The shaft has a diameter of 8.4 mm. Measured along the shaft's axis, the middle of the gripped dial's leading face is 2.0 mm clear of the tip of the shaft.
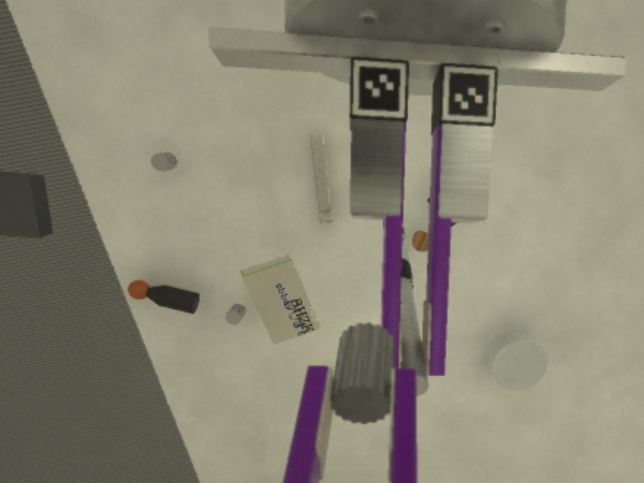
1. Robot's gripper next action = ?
Tilt the gripped dial's tail end 5° to the right and 7° toward the viewer, pivoting on its leading end. Move the gripped dial 13 mm to the right and 20 mm away from the viewer. Then push it straight on.

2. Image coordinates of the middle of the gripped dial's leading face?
(367, 342)

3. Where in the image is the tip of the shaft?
(415, 386)

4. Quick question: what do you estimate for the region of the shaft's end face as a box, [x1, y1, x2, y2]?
[401, 375, 428, 396]

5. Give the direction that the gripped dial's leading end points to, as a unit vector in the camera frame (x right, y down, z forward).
[0.02, -0.66, 0.75]

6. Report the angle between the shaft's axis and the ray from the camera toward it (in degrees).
43°

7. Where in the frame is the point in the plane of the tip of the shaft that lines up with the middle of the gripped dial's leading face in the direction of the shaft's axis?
(366, 338)
